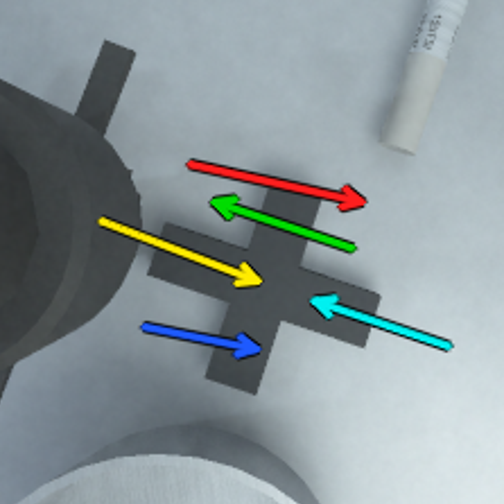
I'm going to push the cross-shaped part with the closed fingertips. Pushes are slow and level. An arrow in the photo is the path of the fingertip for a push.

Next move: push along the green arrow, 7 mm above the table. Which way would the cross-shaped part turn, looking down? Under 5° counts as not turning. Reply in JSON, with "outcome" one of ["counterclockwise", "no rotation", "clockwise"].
{"outcome": "counterclockwise"}
